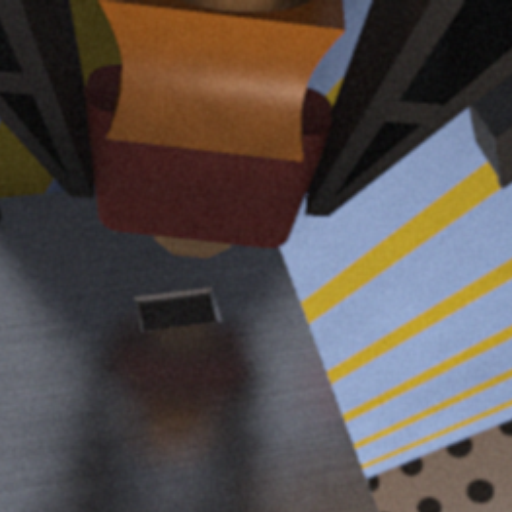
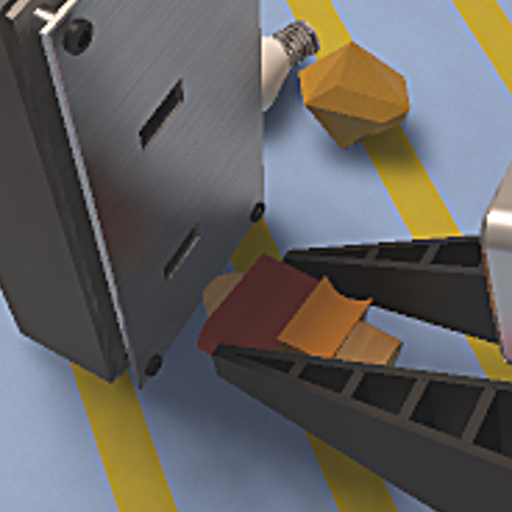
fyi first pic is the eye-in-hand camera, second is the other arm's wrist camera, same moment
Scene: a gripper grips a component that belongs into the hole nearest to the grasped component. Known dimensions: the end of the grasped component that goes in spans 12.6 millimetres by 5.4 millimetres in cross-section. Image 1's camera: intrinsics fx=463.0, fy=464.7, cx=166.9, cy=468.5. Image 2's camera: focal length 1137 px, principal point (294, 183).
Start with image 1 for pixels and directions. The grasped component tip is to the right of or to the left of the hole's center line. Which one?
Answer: Right
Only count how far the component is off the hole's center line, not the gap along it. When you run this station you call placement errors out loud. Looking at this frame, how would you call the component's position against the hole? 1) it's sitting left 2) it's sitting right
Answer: 2
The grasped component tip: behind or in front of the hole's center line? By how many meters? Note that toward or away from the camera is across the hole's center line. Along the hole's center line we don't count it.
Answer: 0.005 m behind
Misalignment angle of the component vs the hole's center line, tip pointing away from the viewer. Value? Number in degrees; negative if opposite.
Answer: -1
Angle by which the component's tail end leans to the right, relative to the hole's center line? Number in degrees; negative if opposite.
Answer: 1
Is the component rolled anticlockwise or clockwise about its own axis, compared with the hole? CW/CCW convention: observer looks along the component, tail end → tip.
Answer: Clockwise
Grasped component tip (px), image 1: (190, 251)
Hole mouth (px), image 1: (177, 309)
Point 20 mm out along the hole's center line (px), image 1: (185, 217)
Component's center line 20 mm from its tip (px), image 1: (205, 131)
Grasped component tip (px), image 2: (209, 286)
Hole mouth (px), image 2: (182, 252)
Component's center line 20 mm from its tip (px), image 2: (280, 325)
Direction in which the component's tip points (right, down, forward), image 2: [-0.86, -0.44, 0.25]
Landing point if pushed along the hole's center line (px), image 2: (177, 270)
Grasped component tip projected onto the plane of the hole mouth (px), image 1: (186, 288)
